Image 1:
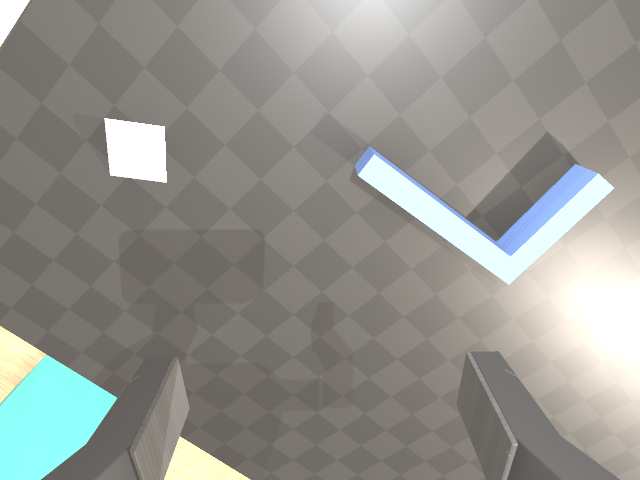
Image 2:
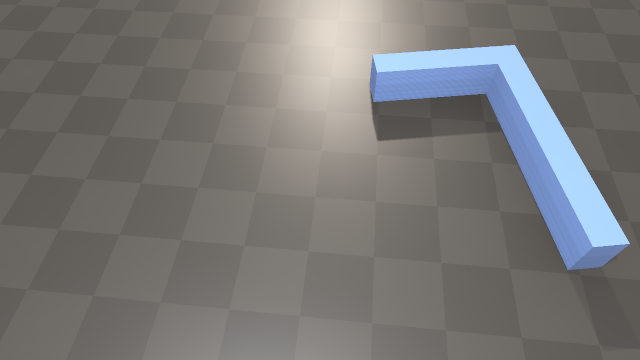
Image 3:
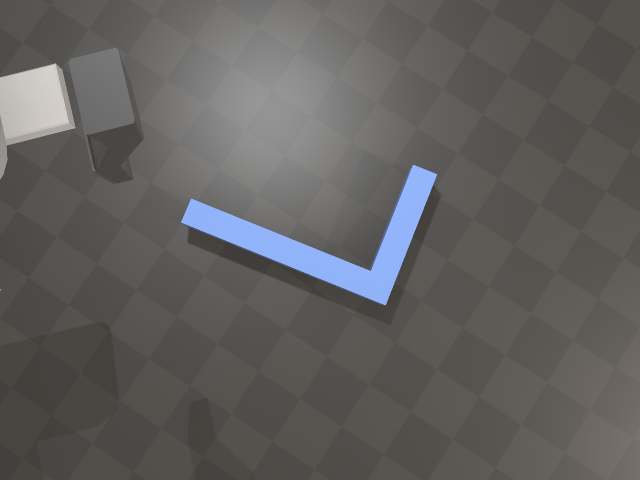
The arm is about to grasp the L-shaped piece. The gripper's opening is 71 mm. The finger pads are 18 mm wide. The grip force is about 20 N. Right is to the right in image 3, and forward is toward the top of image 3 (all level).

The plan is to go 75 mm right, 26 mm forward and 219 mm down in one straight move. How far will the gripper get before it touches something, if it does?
About 194 mm
